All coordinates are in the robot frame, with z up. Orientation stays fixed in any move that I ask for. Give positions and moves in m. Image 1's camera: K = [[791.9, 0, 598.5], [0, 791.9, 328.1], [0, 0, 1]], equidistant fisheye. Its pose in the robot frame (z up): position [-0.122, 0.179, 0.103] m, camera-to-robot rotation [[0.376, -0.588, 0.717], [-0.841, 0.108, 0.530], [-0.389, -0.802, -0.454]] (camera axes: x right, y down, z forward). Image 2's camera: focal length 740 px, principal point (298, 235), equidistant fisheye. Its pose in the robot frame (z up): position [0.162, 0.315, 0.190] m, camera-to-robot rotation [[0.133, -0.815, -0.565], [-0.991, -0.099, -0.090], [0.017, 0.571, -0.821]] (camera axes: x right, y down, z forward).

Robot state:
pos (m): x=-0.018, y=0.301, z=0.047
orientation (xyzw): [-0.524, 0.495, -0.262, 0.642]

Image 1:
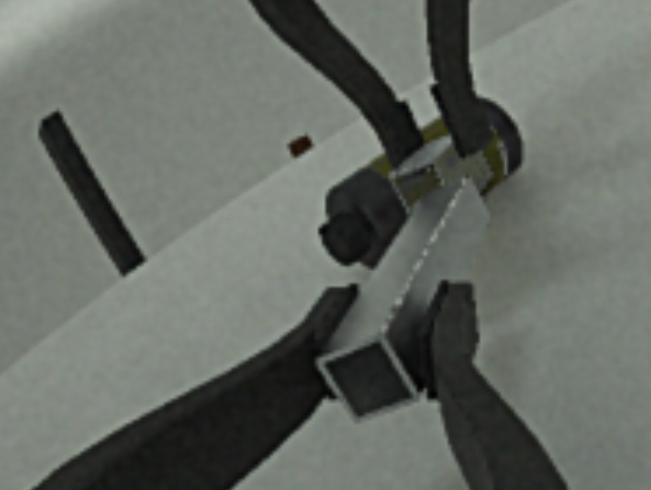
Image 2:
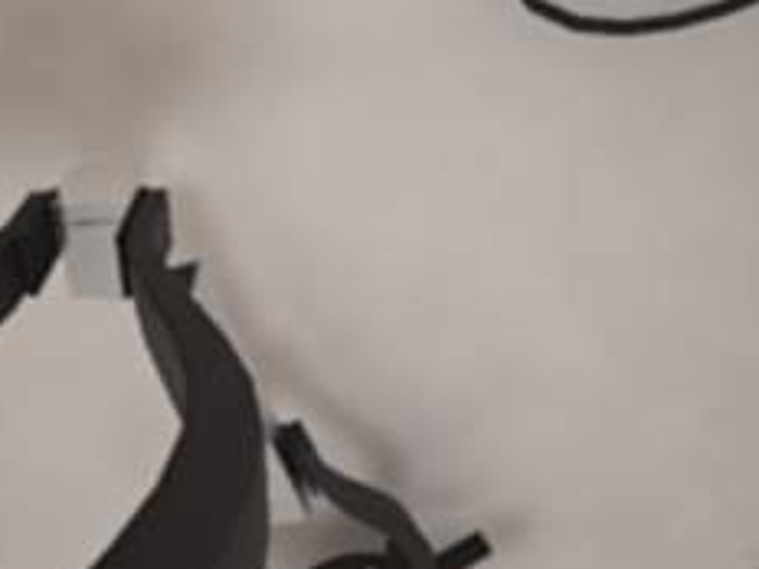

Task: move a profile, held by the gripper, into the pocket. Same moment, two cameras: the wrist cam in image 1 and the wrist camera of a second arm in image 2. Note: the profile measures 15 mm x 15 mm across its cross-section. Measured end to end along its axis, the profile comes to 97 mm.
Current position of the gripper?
x=-0.018, y=0.301, z=0.047
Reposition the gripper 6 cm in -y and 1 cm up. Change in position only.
x=0.000, y=-0.060, z=0.010
